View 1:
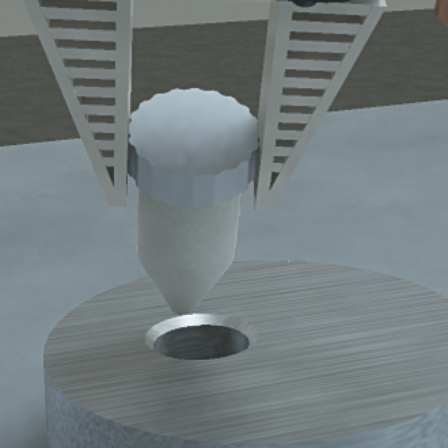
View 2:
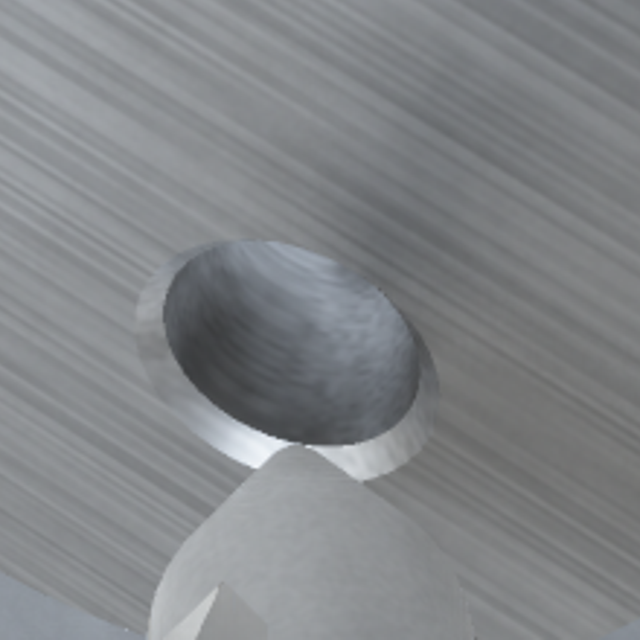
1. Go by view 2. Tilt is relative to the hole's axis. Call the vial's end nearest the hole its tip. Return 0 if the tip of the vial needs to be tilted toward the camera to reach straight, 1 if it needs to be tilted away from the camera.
0
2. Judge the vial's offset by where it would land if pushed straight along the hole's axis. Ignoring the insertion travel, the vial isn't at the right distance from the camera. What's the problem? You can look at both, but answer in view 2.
It's too far from the camera.
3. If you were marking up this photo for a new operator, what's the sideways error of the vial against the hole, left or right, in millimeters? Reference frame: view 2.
Right, 3.7 mm
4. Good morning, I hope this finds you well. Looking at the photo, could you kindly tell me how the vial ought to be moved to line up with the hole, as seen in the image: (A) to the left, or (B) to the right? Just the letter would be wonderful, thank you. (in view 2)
A
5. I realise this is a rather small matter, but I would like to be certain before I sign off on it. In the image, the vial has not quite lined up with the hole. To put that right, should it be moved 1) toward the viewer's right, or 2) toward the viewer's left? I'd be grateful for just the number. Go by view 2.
2
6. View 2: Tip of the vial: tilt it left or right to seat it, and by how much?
Right by 11°
